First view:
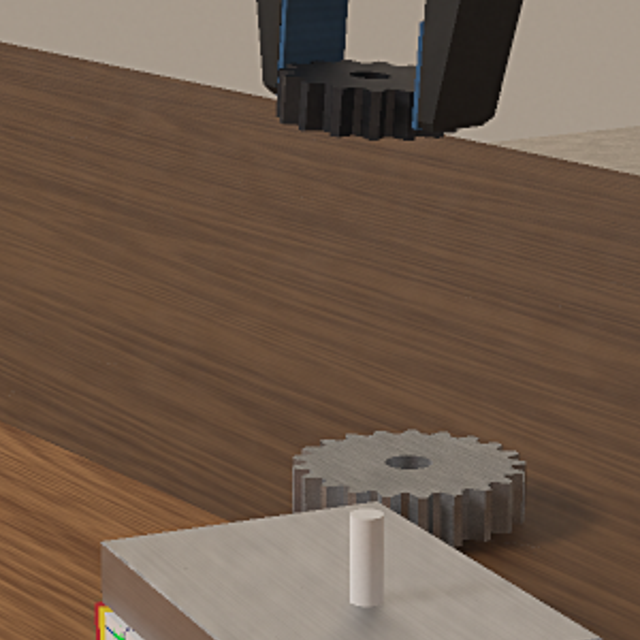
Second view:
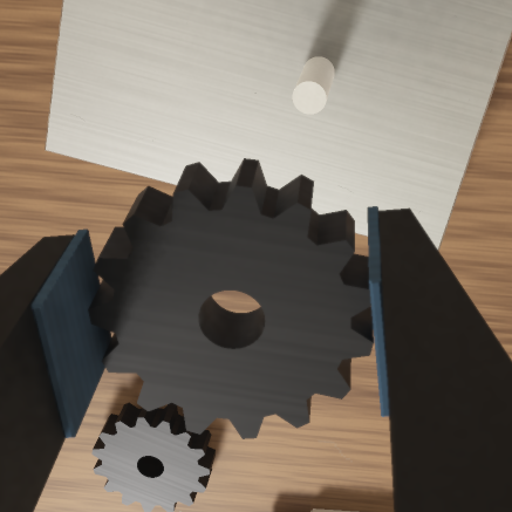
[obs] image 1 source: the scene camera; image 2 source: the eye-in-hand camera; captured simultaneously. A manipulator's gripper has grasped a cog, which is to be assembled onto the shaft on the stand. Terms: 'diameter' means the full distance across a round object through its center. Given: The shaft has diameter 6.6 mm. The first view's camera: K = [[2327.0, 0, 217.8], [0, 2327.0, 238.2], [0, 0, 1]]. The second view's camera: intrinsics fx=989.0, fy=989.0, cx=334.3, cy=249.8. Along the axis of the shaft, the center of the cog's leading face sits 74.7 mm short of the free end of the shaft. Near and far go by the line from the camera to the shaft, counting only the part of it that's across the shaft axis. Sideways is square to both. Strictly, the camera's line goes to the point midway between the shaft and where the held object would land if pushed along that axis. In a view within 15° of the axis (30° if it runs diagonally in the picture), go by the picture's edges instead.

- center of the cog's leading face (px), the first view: (366, 122)
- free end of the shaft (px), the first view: (366, 514)
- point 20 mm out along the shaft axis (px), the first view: (366, 411)
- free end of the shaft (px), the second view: (309, 97)
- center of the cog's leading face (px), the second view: (239, 285)
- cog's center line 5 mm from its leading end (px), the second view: (235, 304)
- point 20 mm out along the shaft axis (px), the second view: (296, 133)
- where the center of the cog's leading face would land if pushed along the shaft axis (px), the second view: (309, 98)
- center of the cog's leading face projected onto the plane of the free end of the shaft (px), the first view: (366, 514)

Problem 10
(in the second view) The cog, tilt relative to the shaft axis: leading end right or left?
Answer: left

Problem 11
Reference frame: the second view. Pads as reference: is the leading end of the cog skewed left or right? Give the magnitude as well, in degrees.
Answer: 0 degrees

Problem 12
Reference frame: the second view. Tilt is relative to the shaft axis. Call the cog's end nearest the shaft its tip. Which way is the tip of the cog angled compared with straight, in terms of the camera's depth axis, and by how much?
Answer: Away from the camera, 3°
